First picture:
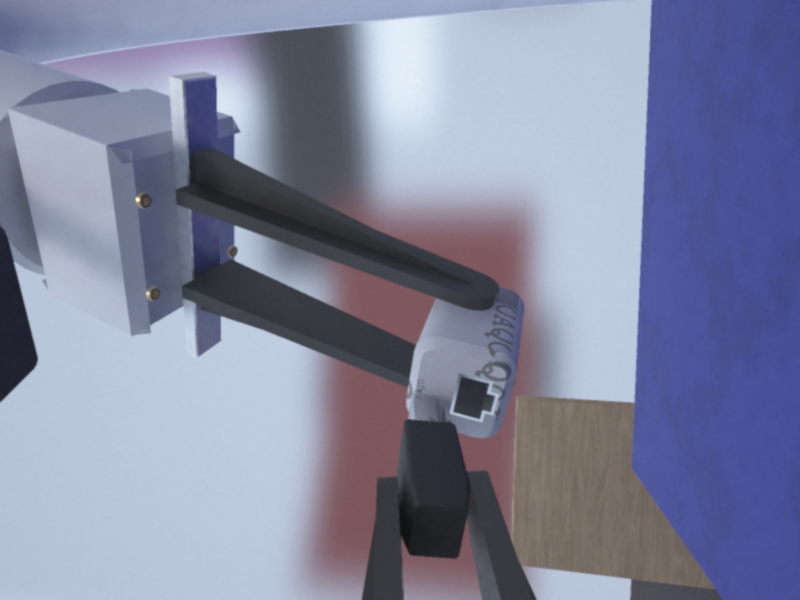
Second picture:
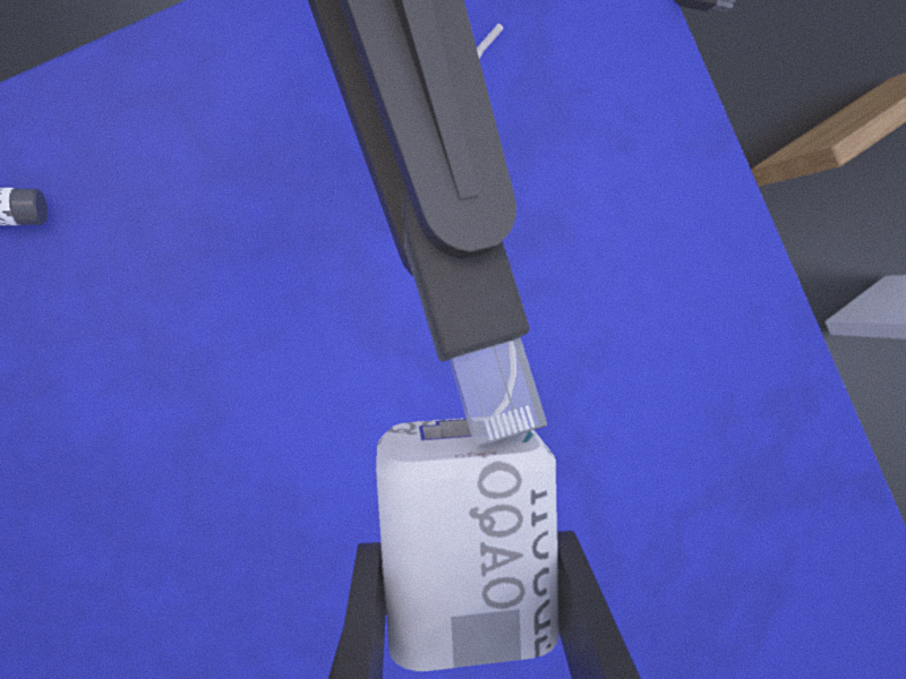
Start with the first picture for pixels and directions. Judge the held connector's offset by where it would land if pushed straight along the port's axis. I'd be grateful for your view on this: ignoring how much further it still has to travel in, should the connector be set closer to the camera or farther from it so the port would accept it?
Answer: closer
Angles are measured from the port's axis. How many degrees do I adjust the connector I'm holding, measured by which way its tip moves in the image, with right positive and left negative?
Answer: 14.4°
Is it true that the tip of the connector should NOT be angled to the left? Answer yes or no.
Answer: yes
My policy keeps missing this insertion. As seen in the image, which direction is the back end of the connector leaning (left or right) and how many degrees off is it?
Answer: Right, 14.4 degrees
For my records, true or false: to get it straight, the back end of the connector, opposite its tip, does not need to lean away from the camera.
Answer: False
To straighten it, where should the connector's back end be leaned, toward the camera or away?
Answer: It should be leaned away from the camera.
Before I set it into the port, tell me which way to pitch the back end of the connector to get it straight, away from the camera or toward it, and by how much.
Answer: Away from the camera by 13.7°
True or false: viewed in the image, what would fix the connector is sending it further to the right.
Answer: True
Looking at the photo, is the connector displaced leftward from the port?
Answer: Yes
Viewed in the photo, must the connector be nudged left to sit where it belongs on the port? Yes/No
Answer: No
